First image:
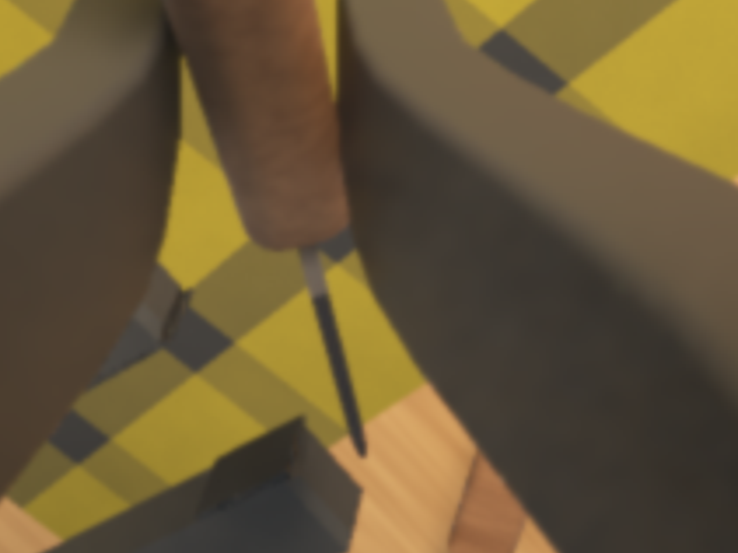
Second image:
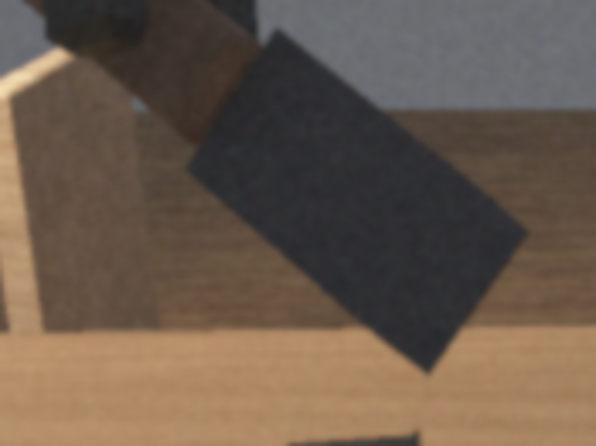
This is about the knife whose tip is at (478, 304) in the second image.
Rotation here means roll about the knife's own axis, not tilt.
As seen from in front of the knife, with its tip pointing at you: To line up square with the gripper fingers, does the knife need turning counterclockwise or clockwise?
Counterclockwise
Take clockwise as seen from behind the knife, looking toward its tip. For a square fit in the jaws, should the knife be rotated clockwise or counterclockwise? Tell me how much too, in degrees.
Clockwise, 13°
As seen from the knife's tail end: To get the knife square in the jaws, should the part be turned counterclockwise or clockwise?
Clockwise
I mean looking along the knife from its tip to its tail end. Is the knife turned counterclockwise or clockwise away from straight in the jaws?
Clockwise
